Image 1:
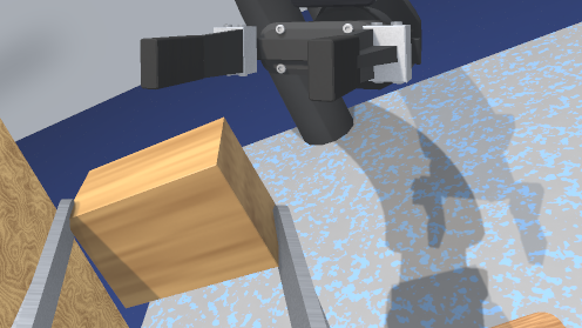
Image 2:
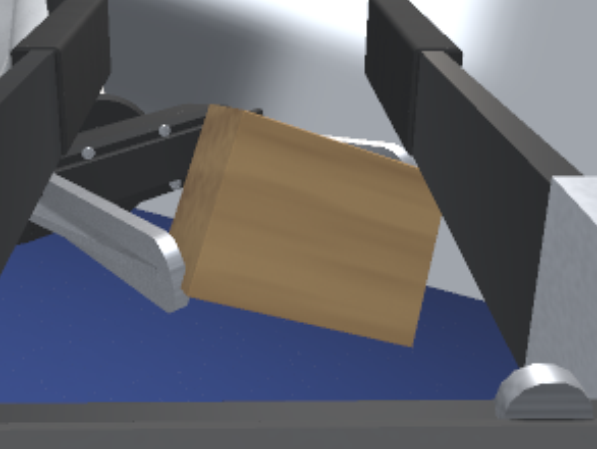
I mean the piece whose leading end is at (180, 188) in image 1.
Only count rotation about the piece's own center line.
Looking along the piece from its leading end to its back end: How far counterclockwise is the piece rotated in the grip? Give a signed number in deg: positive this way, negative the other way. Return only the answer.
-31
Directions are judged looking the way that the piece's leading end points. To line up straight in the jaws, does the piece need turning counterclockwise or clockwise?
Clockwise
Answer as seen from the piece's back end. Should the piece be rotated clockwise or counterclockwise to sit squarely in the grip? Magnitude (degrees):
Clockwise, 31 deg
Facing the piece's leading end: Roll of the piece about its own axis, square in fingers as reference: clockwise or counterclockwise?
Clockwise
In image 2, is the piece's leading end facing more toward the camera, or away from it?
Toward
